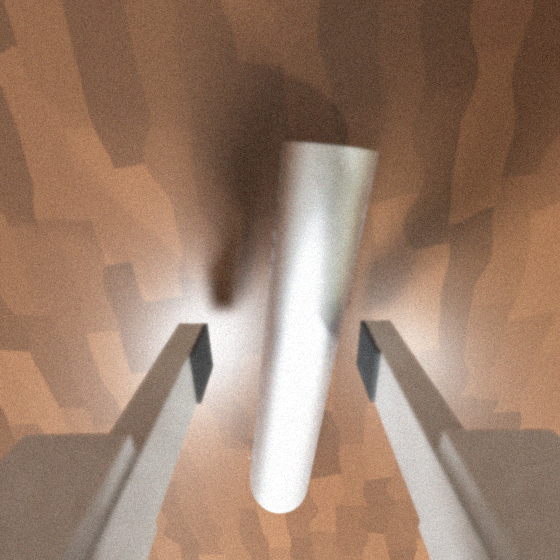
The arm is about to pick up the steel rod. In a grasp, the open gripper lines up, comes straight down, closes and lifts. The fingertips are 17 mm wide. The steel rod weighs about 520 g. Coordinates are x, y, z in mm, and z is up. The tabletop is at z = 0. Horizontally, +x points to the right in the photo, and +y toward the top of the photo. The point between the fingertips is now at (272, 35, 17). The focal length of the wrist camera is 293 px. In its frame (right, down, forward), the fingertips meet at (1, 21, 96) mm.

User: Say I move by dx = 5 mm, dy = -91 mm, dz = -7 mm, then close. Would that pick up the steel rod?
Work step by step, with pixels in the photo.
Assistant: Open fingertips: (242, 500) and (345, 499)
Their height above the table: 10 mm
Way in: clear.
Between the pads: nothing. They close 7 mm to the side of it.
Answer: No.

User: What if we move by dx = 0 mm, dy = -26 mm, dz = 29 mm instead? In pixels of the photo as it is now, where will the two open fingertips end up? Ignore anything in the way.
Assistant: (195, 486) and (374, 485)
